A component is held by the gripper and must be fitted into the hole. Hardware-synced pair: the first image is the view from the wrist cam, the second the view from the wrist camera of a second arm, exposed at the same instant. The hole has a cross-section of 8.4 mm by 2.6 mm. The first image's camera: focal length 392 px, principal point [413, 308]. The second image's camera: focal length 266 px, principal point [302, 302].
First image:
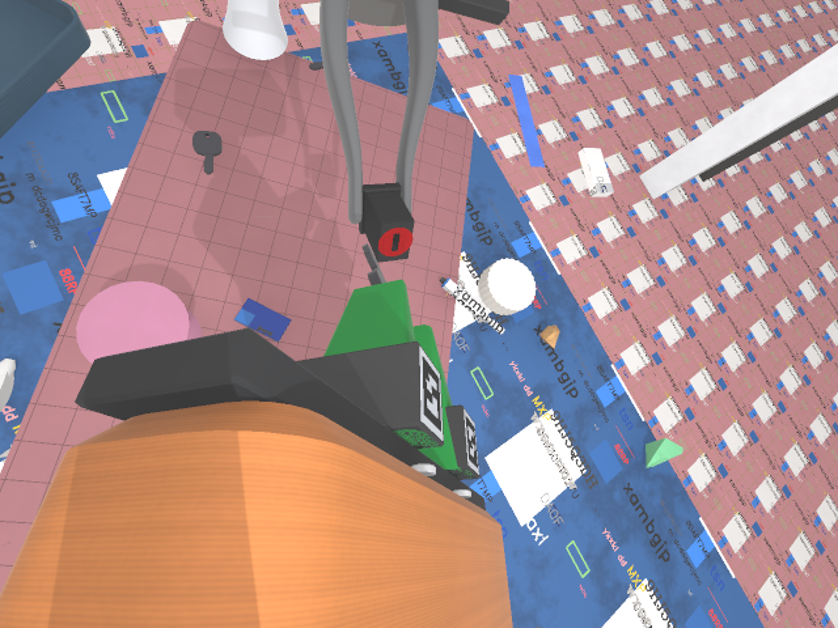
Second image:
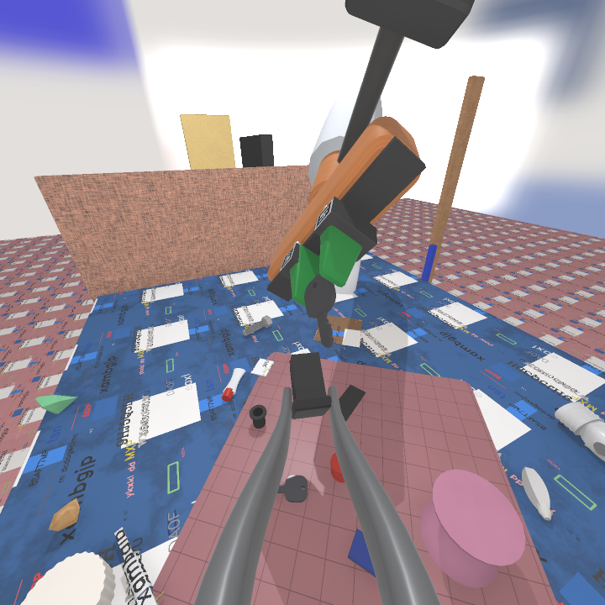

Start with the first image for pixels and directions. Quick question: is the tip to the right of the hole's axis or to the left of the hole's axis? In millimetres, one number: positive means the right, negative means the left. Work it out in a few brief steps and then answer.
Tip at [366, 246], hole at [395, 242]
Gap along the axis ≈ 4.3 mm
Pushed straight in, it lands at [362, 239]
Its miss has a component of 28.4 px to the left
Scale that way ≈ 2.71 px/mm
Offset = 28.4 / 2.71 = 10.5 mm
Answer: -10.5
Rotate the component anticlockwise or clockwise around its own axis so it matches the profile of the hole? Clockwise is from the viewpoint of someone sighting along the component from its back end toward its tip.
clockwise
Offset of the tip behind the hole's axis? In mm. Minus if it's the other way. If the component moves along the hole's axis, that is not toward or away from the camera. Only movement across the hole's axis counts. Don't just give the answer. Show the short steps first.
The first image: tip at [366, 246], hole at [395, 242]
The second image: tip at [329, 346], hole at [303, 360]
Let g be the gap along the axis, d the offset away from the first image's camera, and s the offset to the right in the first image
s ≈ -10.5 mm
In the first image it looks -3.3 mm out along the axis: 0.69 g + 0.72 d + 0.04 s = -3.3
In the second image it looks 4.6 mm out along the axis: 0.95 g - 0.28 d + 0.17 s = 4.6
Solving: g = 4.3 mm, d = -8.1 mm
Answer: -8.1
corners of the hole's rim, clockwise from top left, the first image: [393, 233], [400, 233], [397, 250], [391, 251]
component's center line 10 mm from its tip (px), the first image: [374, 265]
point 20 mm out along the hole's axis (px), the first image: [413, 278]
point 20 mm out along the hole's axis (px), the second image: [298, 323]
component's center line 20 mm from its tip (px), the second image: [322, 311]
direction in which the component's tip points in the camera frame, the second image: [0.13, 0.85, -0.51]
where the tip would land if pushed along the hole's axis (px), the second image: [330, 355]
